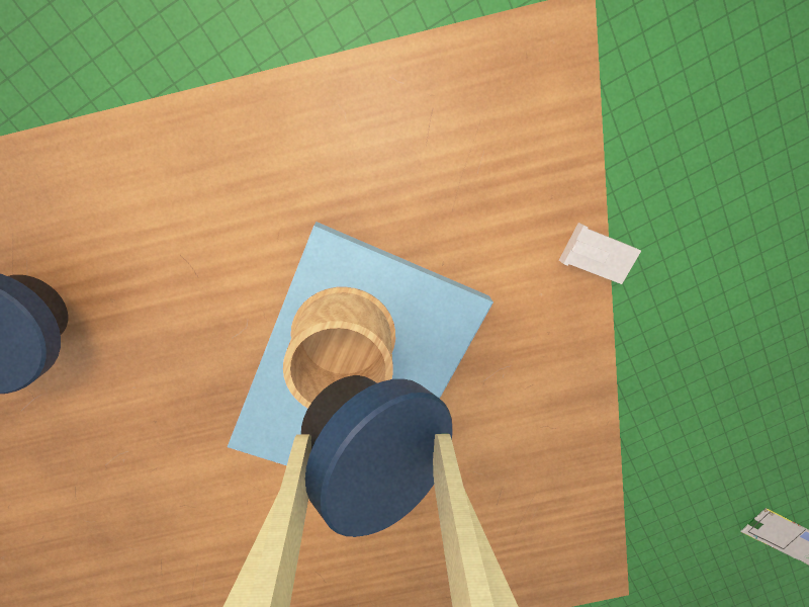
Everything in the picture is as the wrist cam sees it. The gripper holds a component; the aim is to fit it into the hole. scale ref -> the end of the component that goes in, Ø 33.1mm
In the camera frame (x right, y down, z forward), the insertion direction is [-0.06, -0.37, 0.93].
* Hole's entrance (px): (338, 371)
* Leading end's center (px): (343, 417)
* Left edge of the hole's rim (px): (290, 365)
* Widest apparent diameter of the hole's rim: 95 px
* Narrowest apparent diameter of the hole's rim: 82 px
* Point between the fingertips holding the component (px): (373, 446)
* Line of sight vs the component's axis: 47 degrees
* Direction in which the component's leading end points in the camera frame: [-0.62, -0.34, 0.71]
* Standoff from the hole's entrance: 18.1 mm
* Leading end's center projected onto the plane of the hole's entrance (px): (346, 387)
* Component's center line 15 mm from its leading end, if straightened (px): (340, 447)

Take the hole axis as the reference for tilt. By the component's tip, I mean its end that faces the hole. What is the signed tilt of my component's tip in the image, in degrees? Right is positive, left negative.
-35°

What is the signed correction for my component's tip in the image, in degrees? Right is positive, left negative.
35°

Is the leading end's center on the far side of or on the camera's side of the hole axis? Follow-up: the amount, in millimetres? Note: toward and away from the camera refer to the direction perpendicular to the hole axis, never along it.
6.4 mm to the far side

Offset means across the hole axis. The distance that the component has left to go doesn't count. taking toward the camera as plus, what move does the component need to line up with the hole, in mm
+6.4 mm
